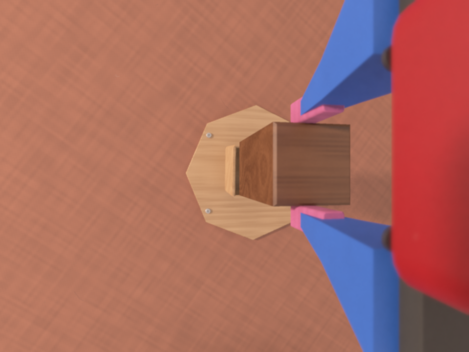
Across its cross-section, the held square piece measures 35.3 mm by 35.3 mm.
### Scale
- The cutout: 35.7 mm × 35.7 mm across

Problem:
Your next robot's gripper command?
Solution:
Tilt the held square piece's back end 4° toward the bottom of the picture, pivoting on its leading end. Shift the held square piece 2.7 mm toward the bottom of the picture and 3.2 mm away from the viewer. Then slide it straight in.
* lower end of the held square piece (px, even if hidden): (264, 168)
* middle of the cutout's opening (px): (258, 171)
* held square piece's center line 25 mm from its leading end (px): (276, 167)
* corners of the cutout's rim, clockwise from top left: (236, 147), (281, 148), (280, 194), (235, 195)
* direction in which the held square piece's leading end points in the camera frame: [-0.18, 0.00, 0.98]
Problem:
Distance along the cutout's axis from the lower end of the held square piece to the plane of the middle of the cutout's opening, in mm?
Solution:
Unclear at this size: probably 7 to 30 mm. A closer look would help.
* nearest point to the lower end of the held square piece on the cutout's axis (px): (268, 173)
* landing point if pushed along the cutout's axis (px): (255, 167)
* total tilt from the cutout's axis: 4°
